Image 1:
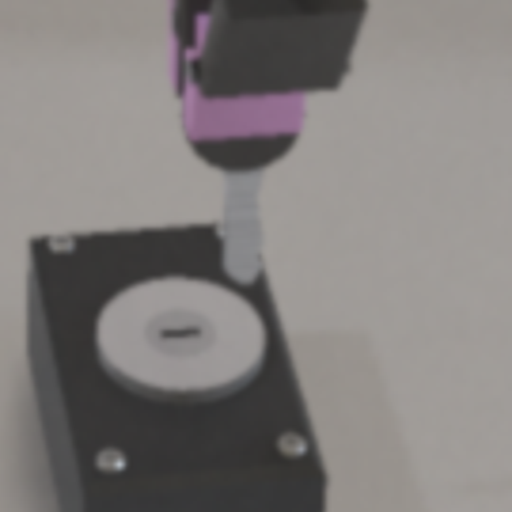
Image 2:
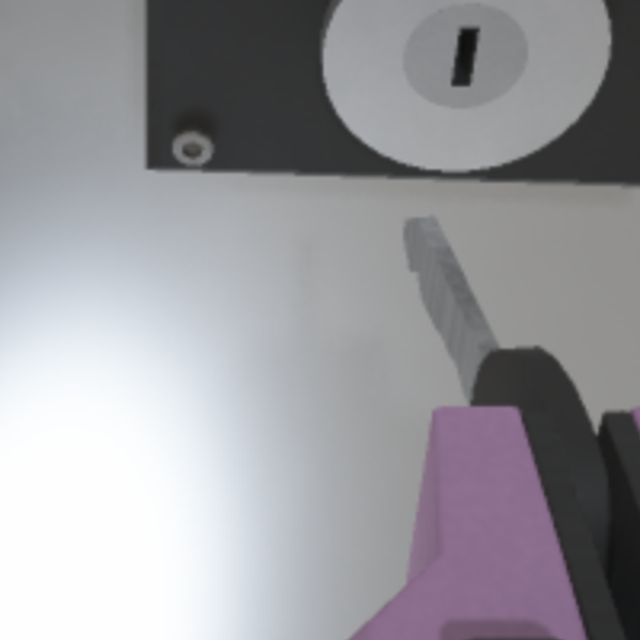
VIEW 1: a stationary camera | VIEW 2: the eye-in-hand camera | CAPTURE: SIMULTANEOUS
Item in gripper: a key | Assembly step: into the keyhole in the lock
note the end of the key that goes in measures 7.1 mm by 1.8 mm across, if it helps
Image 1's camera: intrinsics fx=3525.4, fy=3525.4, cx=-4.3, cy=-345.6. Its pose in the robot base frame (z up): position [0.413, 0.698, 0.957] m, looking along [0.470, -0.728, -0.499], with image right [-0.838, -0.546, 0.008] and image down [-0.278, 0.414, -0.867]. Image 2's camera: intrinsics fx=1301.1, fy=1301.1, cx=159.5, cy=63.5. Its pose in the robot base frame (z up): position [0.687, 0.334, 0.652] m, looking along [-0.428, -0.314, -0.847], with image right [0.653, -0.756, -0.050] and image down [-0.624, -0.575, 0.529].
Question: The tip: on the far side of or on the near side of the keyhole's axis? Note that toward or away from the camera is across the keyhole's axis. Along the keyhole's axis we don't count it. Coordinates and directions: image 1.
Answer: near side
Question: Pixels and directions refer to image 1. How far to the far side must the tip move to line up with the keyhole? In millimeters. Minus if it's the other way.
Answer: 4.1
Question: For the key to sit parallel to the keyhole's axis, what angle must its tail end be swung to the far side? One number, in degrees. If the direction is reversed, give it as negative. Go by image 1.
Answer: -9
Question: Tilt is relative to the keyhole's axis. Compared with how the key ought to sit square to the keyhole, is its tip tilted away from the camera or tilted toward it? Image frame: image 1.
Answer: Toward it
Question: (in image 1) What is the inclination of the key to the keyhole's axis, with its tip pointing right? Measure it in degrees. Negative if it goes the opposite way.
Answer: 3
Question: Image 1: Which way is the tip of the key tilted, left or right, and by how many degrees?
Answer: Right, 3 degrees
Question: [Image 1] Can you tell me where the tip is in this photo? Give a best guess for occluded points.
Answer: x=244, y=280
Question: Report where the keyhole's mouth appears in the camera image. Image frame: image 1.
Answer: x=180, y=333
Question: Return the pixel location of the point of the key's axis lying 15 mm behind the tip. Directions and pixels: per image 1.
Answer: x=244, y=205
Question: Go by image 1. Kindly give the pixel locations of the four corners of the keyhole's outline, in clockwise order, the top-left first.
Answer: x=159, y=331, x=199, y=327, x=201, y=335, x=161, y=338
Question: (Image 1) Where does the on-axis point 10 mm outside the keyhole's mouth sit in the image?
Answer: x=182, y=290
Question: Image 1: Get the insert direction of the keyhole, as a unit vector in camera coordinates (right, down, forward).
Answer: [-0.01, 0.87, 0.50]
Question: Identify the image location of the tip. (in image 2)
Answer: x=413, y=227
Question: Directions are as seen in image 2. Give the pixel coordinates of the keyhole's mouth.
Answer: x=465, y=57
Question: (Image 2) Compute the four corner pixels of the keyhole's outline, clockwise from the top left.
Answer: x=459, y=26, x=479, y=27, x=470, y=86, x=450, y=85
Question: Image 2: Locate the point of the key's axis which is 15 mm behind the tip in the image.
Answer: x=461, y=330
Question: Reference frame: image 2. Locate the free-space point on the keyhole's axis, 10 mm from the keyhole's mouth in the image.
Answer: x=480, y=109
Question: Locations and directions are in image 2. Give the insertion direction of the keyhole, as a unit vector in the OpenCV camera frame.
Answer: [0.05, -0.53, 0.85]
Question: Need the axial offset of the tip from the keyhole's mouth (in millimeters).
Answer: 16.6
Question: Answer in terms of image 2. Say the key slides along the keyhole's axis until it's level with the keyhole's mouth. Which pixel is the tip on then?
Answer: x=395, y=131
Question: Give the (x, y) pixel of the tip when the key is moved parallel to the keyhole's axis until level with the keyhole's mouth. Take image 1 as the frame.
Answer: x=240, y=352
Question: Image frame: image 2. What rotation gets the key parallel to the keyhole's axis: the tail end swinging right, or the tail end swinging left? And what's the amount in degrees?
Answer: 10° left
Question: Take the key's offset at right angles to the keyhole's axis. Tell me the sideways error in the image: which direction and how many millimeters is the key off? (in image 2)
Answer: Left, 8.9 mm
